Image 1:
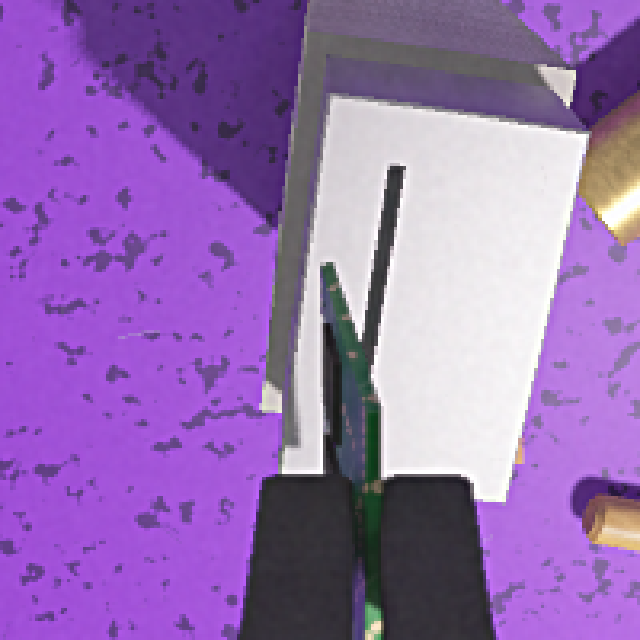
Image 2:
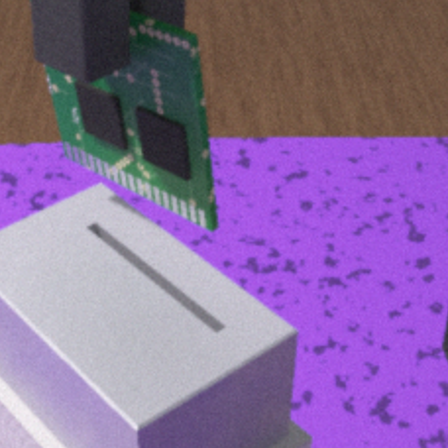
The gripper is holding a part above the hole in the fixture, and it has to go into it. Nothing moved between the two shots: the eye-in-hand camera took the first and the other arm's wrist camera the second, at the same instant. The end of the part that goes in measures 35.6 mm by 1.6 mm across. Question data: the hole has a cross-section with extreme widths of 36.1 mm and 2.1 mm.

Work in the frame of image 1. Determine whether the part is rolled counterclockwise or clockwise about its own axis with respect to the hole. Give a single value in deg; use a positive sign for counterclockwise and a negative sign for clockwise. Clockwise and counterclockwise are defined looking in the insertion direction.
8
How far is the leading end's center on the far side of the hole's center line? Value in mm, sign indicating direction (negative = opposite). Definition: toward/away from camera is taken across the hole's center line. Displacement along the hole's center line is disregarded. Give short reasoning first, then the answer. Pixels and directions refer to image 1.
Image 1: leading end at (328, 397), hole at (375, 300)
Image 2: leading end at (137, 190), hole at (151, 273)
Let g be the gap along the axis, d the offset away from image 1's camera, and s the offset to the right in image 1
s ≈ -6.6 mm
In image 1 it looks 11.2 mm out along the axis: 0.38 g + 0.92 d + 0.05 s = 11.2
In image 2 it looks 14.3 mm out along the axis: 0.76 g + 0.44 d - 0.47 s = 14.3
Solving: g = 9.8 mm, d = 8.5 mm
So: 8.5
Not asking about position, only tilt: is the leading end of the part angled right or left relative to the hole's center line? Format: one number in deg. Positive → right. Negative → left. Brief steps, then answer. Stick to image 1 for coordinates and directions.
Leading end at (328, 397)
30 mm back along its center line: (363, 535)
If it were straight, that would be at (331, 532)
The difference has a component of 32.3 px right
At about 9.89 px/mm, that's 32.3 / 9.89 = 3.3 mm
Its back end leans asin(3.3 / 30) = 6° that way, so its leading end points left
So: -6
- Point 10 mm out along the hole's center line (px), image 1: (379, 332)
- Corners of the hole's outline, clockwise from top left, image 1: (388, 164), (406, 166), (363, 425), (347, 423)
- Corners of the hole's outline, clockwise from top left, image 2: (85, 227), (95, 222), (226, 326), (216, 332)
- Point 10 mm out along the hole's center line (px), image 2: (149, 226)
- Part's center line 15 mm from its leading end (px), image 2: (125, 119)
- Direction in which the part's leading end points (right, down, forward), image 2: [0.12, 0.70, 0.70]
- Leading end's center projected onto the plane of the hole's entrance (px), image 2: (140, 235)
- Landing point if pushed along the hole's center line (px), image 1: (328, 363)
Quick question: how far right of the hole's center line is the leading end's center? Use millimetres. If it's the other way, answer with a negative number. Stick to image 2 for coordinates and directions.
-1.6
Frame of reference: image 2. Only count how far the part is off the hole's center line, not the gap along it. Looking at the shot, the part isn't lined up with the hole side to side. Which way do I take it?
Right
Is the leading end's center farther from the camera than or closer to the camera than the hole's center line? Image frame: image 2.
Farther
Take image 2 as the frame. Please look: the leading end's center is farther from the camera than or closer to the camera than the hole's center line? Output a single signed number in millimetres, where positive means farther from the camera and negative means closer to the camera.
10.6
